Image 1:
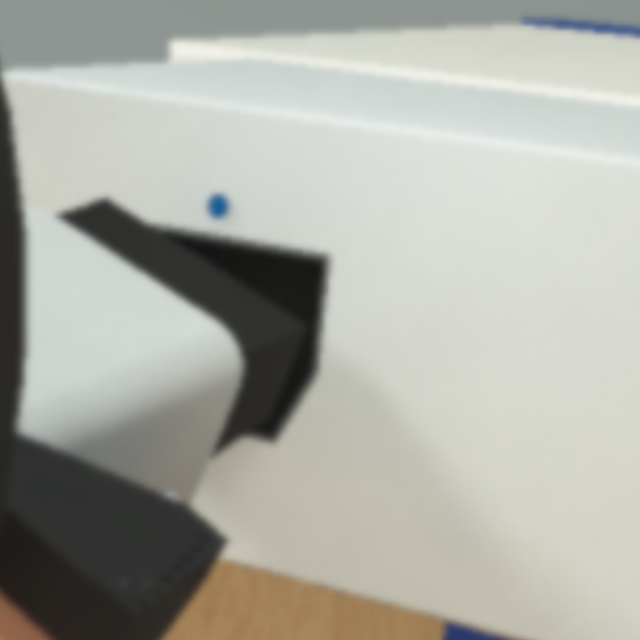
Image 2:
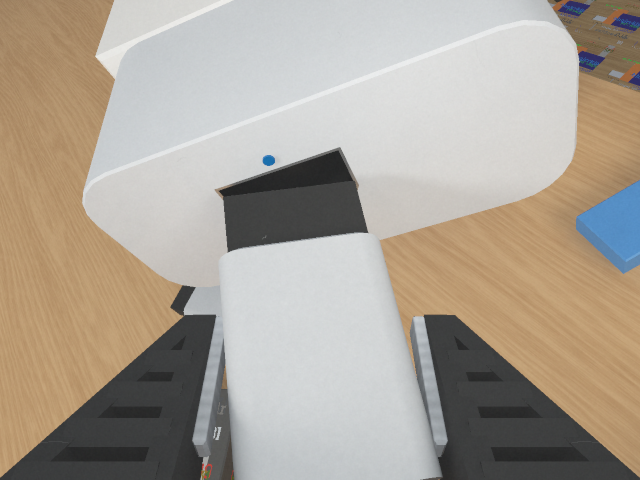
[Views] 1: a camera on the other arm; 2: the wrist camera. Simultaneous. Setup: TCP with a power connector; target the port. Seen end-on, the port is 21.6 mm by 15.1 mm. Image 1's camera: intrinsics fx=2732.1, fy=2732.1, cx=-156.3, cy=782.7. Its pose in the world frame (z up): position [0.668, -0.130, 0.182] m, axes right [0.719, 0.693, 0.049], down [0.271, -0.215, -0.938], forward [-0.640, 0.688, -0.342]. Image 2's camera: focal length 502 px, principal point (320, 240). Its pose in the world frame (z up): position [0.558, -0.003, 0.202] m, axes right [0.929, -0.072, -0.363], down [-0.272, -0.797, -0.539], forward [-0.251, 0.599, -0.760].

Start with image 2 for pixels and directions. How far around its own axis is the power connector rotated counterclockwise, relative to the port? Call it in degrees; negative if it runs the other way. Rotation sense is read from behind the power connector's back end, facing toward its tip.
-21.7
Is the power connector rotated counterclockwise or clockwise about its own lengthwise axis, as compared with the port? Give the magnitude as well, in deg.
21.7° clockwise
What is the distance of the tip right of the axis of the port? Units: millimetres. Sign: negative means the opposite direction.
-0.8
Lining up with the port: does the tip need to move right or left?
Right
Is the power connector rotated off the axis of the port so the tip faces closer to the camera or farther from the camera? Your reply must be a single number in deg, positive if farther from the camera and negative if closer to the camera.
-5.6
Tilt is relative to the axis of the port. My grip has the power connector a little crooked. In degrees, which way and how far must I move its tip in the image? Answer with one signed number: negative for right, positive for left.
-5.6°
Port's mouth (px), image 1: (208, 331)
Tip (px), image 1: (177, 336)
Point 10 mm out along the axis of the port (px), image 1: (133, 344)
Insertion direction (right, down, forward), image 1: [0.69, -0.21, 0.69]
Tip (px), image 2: (291, 213)
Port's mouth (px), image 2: (294, 198)
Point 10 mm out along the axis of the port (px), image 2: (297, 244)
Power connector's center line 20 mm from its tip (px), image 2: (309, 321)
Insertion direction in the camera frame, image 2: [-0.07, -0.80, 0.60]
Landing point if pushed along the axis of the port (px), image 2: (290, 201)
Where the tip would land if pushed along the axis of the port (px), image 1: (198, 332)
